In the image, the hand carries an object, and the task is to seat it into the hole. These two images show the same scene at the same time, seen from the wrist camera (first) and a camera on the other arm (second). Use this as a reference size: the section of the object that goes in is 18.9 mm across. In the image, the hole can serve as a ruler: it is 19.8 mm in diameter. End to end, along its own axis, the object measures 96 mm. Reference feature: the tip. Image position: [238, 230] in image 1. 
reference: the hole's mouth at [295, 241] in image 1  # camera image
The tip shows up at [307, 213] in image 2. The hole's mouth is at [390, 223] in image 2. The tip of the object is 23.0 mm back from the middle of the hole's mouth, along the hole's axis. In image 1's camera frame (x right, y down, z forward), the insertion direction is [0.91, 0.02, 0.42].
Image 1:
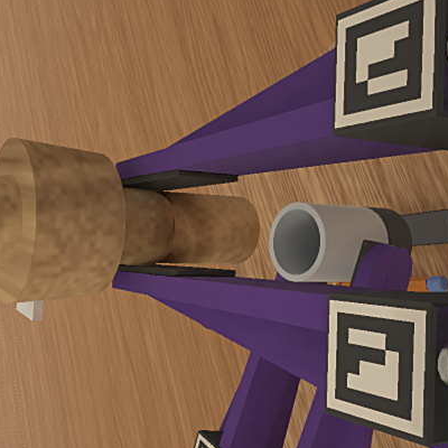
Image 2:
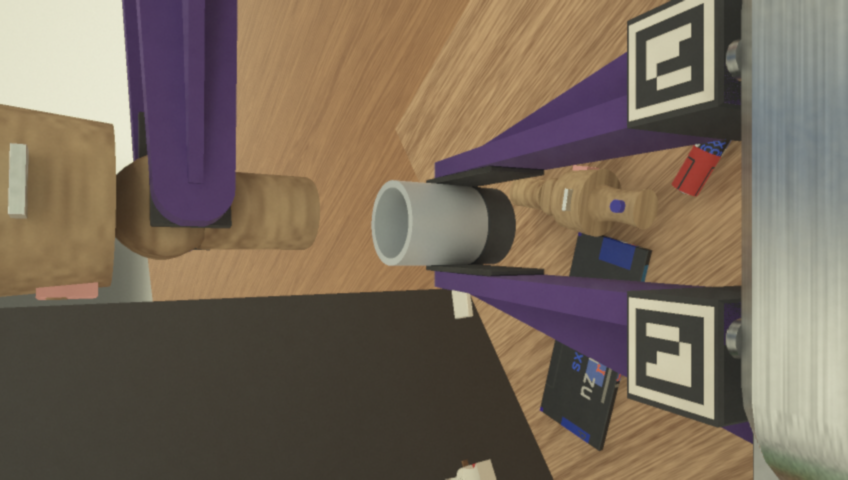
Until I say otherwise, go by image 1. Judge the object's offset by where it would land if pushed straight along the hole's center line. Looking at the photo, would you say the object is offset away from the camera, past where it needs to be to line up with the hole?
No
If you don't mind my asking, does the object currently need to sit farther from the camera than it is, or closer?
farther
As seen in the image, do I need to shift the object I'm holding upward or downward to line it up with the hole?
downward
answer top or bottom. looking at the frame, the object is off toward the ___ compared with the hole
top
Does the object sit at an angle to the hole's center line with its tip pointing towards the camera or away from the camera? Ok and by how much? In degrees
0°
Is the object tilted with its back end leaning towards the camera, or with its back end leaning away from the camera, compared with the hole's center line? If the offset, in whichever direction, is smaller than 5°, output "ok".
ok
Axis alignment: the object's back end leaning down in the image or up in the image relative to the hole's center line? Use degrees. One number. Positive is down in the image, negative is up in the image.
0
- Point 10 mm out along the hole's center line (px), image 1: [269, 241]
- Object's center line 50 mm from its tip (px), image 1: [73, 223]
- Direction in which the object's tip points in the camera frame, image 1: [0.91, 0.02, 0.42]
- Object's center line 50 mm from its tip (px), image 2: [83, 204]
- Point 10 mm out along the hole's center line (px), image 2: [357, 221]
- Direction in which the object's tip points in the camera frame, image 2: [0.85, 0.01, 0.52]
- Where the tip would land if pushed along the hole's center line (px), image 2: [385, 216]
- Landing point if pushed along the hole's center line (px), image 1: [301, 233]
